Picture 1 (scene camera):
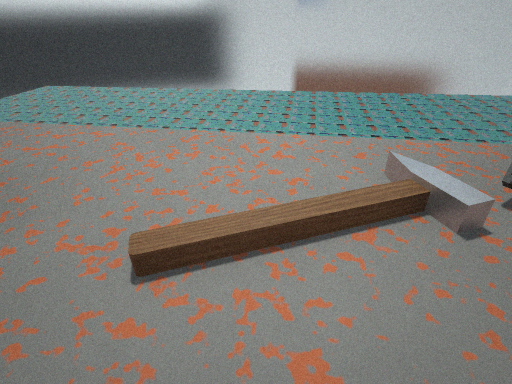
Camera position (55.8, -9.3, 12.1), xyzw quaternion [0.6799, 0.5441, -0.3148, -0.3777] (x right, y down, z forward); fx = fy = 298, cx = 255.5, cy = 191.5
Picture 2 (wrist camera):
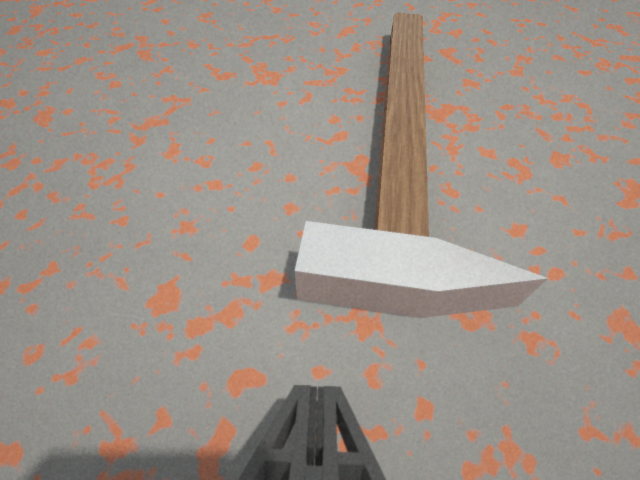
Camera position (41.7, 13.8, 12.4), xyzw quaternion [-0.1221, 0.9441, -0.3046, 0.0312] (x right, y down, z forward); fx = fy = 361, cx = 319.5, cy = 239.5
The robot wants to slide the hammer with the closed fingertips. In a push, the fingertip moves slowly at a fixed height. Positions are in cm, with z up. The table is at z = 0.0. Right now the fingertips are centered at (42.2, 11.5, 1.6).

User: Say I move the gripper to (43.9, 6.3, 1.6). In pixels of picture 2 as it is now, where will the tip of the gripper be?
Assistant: (306, 239)

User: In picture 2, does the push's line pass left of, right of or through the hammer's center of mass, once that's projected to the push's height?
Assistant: Left of it

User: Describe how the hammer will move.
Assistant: It slides, and turns clockwise by about 20° (seen from above).

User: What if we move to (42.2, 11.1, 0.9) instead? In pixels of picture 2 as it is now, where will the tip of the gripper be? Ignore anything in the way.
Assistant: (320, 386)
